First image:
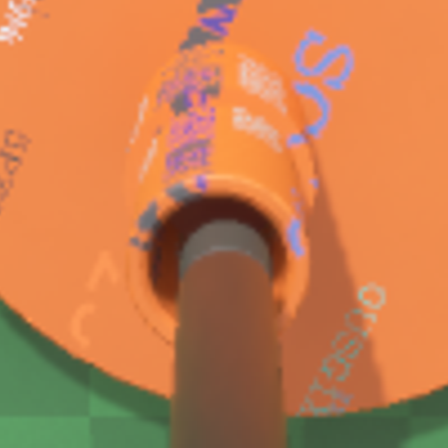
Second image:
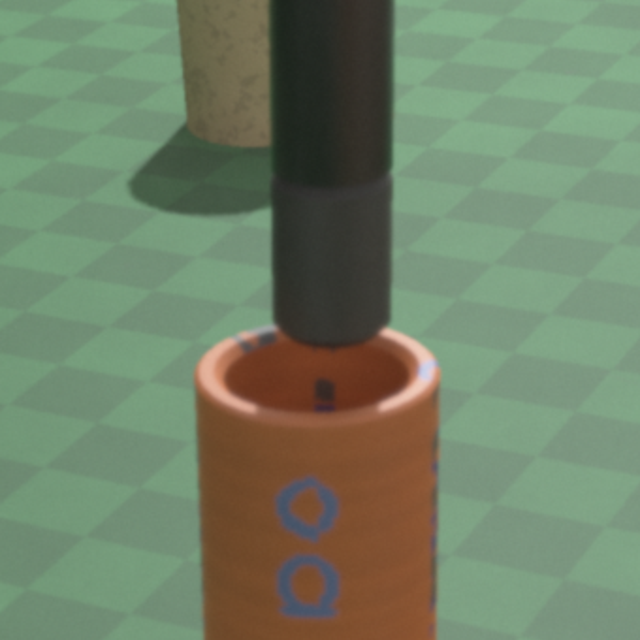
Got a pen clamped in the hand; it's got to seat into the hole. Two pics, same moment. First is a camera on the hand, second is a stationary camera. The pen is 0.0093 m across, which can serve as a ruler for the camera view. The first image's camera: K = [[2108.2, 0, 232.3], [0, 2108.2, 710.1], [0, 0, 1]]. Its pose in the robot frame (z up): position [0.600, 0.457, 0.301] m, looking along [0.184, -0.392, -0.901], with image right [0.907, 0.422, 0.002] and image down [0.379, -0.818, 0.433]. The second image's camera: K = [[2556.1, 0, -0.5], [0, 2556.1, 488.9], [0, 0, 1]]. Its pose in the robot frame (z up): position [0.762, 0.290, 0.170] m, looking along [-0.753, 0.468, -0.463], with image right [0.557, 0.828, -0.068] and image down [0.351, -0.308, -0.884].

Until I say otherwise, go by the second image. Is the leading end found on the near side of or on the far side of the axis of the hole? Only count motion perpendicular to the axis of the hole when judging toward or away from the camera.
far side
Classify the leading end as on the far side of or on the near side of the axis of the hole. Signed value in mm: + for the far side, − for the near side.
1
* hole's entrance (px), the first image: [217, 268]
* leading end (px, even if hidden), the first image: [225, 264]
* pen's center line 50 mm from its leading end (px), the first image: [227, 411]
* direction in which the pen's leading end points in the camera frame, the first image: [-0.01, -0.43, 0.90]
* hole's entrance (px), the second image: [316, 368]
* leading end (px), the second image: [331, 329]
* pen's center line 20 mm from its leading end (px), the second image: [331, 85]
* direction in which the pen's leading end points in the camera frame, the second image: [0.06, 0.89, 0.46]
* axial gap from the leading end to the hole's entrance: 3 mm
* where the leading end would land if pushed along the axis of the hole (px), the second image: [331, 363]
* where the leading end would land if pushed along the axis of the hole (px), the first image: [225, 257]
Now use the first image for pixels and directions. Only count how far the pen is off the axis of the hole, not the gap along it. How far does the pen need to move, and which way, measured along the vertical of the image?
1 mm toward the bottom
